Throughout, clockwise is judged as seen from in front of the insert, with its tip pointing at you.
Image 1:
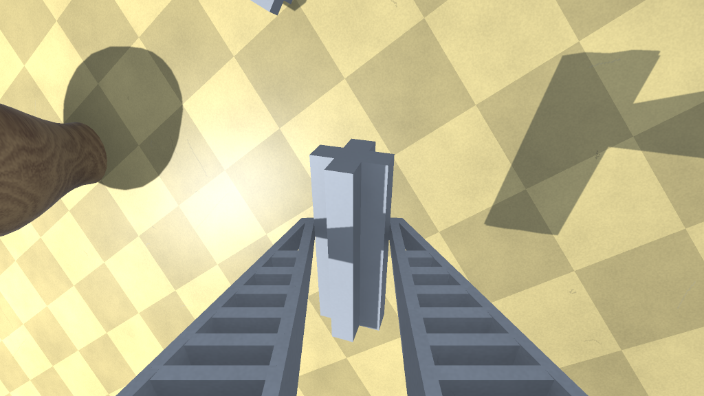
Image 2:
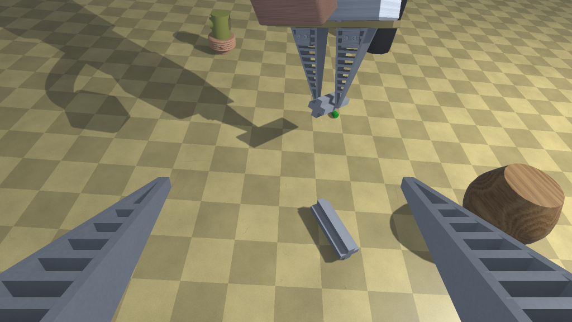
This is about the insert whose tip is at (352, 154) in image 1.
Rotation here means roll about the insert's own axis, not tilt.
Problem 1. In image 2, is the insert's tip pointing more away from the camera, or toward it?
toward
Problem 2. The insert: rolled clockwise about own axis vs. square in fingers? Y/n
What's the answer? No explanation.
yes
